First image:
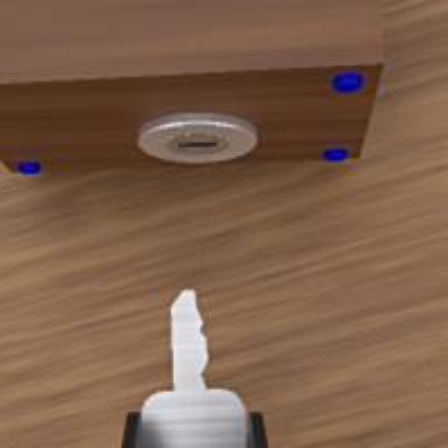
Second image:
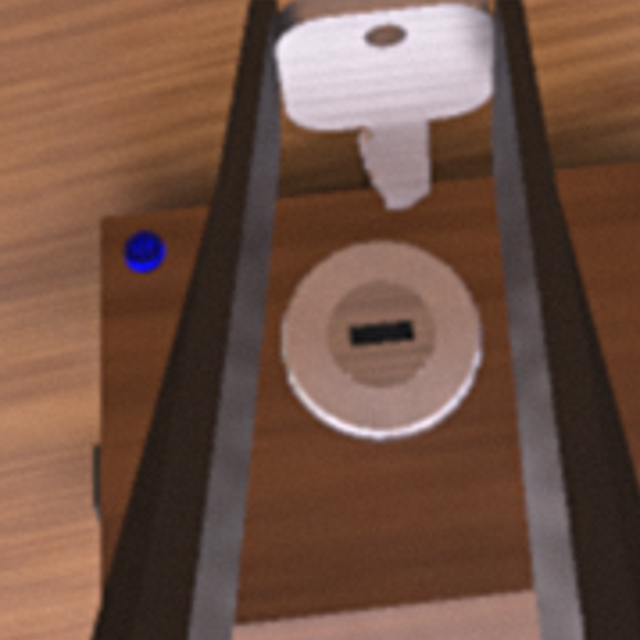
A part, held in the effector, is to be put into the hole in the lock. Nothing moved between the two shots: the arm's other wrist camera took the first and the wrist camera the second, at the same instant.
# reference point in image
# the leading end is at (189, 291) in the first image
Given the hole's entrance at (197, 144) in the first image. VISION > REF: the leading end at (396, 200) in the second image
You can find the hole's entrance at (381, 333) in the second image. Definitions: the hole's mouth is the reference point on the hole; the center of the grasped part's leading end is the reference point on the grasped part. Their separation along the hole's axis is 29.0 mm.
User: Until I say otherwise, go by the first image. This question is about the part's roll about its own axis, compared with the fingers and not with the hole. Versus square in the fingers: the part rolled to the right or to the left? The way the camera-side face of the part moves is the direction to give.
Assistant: left

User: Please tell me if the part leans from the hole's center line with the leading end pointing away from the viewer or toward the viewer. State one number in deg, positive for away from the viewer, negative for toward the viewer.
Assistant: 0

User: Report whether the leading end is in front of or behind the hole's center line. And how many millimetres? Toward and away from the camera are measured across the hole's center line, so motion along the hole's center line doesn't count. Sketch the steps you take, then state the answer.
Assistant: The first image: leading end at (189, 291), hole at (197, 144)
The second image: leading end at (396, 200), hole at (381, 333)
Let g be the gap along the axis, d the offset away from the first image's camera, and s the offset to the right in the first image
s ≈ -1.9 mm
In the first image it looks 28.2 mm out along the axis: 0.94 g + 0.33 d = 28.2
In the second image it looks 13.4 mm out along the axis: 0.39 g + 0.92 d + 0.02 s = 13.4
Solving: g = 29.2 mm, d = 2.2 mm
Answer: behind, 2.2 mm

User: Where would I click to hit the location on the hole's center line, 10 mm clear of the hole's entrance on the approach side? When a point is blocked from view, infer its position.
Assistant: (198, 193)

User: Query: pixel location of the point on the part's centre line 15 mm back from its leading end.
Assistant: (191, 368)

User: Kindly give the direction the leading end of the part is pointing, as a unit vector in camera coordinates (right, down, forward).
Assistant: [-0.04, -0.98, 0.17]

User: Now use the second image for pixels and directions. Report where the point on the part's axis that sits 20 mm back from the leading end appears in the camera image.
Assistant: (389, 106)

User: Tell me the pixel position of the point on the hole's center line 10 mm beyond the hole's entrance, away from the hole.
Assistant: (380, 297)

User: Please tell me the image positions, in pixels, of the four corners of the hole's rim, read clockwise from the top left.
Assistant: (347, 326), (412, 319), (415, 340), (350, 348)

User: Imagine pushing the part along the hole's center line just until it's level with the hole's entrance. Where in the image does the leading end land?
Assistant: (397, 314)

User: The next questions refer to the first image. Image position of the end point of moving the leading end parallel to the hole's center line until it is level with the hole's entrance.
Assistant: (188, 148)

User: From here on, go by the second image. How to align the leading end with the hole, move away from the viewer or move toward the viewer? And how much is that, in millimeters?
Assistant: toward, 2.3 mm

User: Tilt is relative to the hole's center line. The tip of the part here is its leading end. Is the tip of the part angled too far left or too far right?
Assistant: Too far right
